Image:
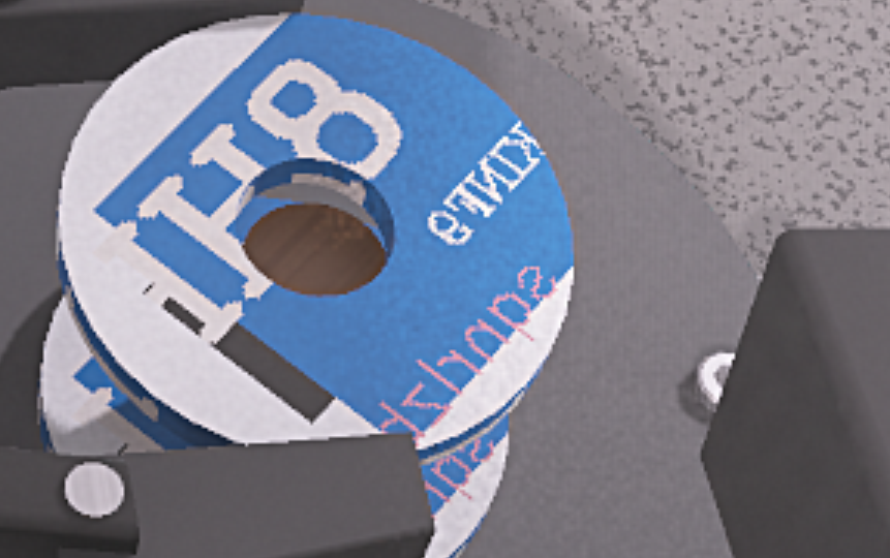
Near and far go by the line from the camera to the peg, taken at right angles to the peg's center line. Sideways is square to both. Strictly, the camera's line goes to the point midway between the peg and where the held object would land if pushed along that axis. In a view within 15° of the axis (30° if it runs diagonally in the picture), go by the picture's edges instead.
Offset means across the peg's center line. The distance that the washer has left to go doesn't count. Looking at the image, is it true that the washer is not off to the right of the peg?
Yes

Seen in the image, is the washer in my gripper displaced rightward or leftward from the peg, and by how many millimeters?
Leftward, 1.0 mm

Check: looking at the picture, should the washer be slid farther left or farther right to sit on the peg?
Farther right

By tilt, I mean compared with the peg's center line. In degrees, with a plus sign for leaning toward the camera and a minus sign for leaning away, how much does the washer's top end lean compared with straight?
+3°

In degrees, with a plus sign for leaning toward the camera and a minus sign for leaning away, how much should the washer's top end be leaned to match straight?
-3°

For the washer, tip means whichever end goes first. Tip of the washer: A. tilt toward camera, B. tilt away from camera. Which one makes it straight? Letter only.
A
